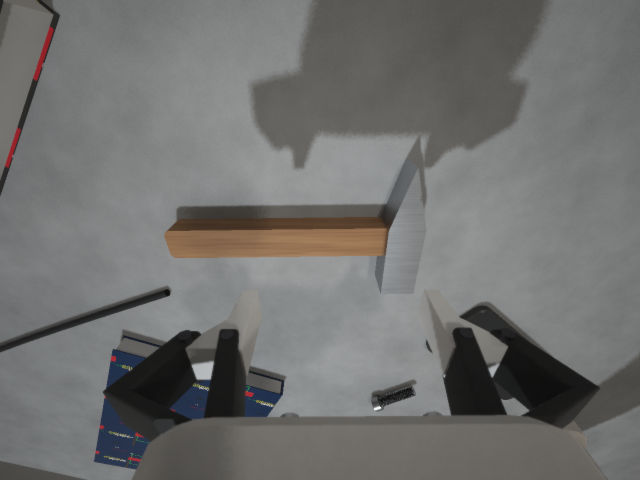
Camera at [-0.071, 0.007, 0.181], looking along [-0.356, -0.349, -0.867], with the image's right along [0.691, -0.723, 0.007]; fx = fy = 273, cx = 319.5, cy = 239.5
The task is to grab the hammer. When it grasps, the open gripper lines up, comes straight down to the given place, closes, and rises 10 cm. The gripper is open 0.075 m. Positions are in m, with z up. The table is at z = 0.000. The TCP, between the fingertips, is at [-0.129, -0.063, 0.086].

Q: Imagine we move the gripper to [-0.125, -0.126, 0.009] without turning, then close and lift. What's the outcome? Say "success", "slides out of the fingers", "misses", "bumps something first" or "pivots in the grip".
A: success
